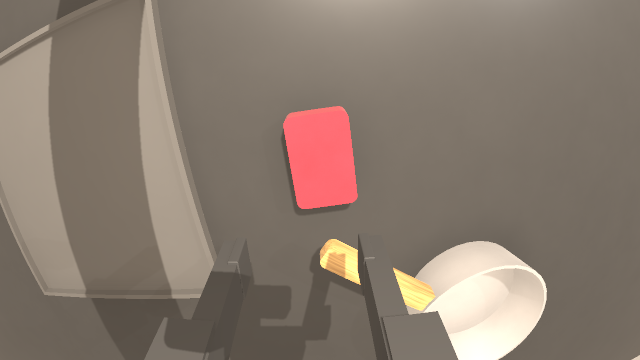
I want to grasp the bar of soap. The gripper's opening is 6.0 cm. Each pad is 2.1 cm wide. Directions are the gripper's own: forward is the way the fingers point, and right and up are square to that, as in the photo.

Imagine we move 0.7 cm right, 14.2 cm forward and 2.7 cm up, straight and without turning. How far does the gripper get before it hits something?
About 10.6 cm
